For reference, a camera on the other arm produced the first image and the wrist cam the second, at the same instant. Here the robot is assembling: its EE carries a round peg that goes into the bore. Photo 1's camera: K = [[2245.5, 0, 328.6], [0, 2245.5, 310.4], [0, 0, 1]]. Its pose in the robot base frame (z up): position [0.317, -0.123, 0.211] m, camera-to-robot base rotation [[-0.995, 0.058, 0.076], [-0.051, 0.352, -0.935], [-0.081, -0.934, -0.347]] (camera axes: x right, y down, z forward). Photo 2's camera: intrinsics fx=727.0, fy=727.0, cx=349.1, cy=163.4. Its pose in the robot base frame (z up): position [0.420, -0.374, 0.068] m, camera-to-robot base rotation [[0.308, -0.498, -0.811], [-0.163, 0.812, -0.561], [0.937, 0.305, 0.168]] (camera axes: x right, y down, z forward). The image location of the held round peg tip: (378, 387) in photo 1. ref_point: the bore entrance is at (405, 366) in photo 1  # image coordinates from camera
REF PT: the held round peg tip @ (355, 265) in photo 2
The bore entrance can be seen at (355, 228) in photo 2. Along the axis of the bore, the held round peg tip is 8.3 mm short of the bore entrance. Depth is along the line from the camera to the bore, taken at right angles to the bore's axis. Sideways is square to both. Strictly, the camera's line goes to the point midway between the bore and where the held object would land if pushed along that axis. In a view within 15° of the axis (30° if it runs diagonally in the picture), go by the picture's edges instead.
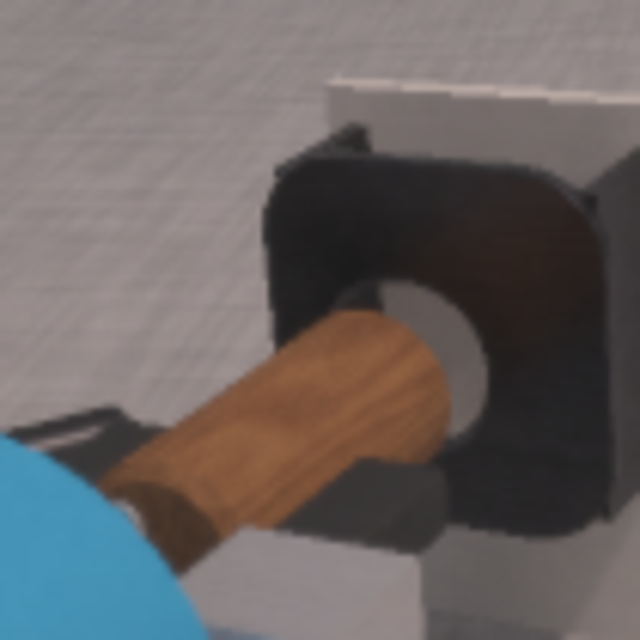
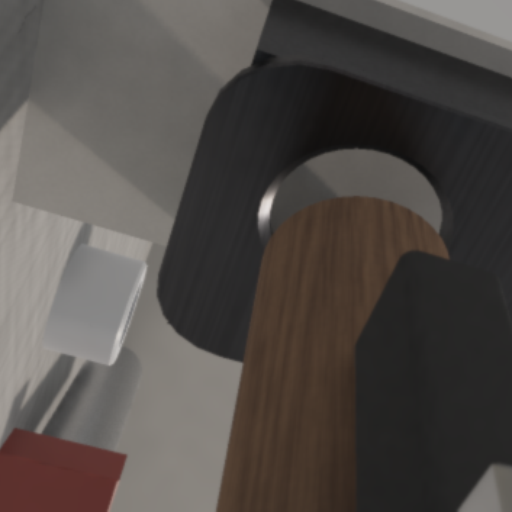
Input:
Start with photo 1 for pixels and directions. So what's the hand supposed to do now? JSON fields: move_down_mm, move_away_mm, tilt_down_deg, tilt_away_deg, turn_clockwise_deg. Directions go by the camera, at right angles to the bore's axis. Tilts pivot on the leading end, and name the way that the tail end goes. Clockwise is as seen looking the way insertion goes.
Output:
{"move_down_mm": 0.1, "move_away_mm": 0.1, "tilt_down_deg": 0, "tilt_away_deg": 0, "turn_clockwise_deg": 0}
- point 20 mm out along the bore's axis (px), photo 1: (339, 419)
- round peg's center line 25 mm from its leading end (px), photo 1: (290, 456)
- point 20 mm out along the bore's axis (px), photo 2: (354, 326)
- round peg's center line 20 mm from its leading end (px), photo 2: (355, 379)
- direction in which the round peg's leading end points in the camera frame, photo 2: [0.01, -0.51, 0.86]
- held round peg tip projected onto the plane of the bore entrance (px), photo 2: (356, 229)
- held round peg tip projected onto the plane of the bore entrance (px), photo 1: (405, 366)
